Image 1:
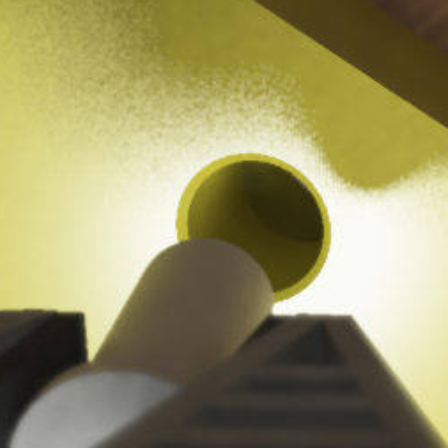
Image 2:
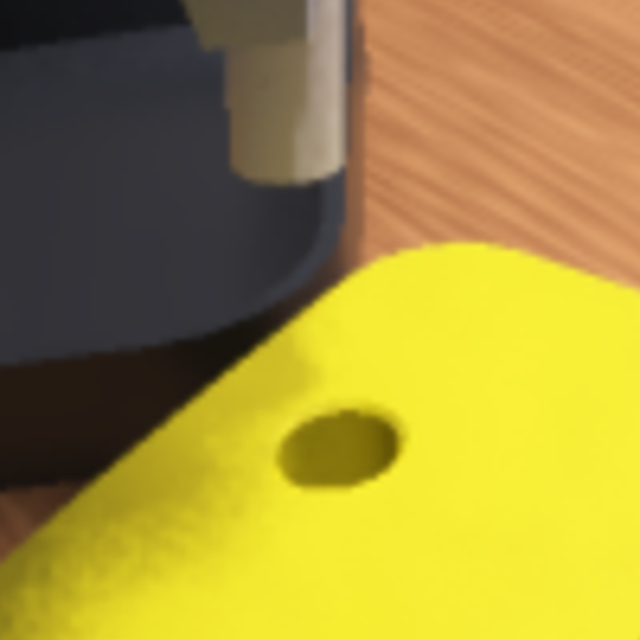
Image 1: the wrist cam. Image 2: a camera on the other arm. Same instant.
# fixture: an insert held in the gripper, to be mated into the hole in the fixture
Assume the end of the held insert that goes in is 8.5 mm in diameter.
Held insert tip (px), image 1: (206, 301)
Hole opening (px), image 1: (253, 230)
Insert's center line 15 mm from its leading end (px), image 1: (164, 392)
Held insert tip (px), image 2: (287, 159)
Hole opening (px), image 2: (336, 443)
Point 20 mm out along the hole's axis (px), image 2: (303, 239)
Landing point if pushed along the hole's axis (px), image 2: (329, 422)
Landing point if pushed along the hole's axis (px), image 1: (290, 219)
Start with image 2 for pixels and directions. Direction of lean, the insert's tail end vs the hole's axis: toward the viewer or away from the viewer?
Away
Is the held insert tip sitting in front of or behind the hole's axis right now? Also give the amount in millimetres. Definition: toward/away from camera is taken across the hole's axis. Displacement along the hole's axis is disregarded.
Behind, 3.0 mm
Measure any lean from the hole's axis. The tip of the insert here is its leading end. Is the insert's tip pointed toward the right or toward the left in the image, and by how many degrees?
Toward the left, 6°
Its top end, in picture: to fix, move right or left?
left
